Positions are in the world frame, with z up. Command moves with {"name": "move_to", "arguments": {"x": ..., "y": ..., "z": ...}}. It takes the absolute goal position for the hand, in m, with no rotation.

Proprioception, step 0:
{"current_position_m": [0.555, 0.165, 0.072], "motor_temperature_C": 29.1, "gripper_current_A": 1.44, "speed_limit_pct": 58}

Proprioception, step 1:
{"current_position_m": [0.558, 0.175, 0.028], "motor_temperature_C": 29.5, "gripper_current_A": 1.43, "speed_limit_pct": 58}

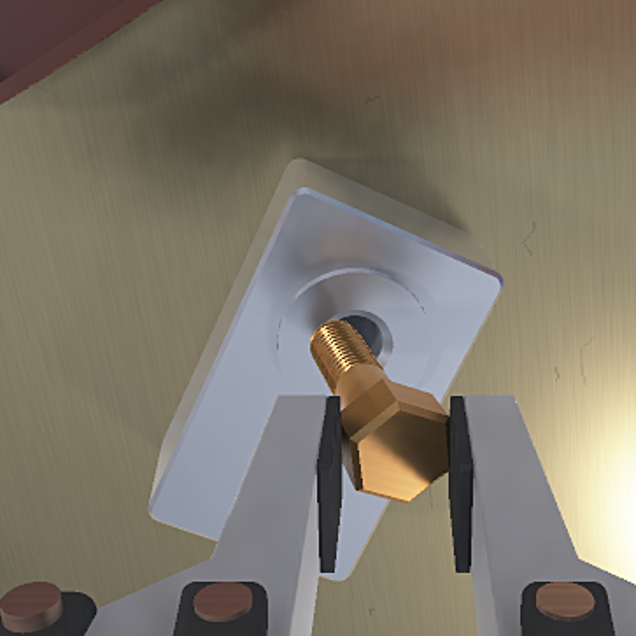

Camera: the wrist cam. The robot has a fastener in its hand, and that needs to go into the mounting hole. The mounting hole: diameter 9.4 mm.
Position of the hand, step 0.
[0.555, 0.165, 0.072]
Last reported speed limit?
58%
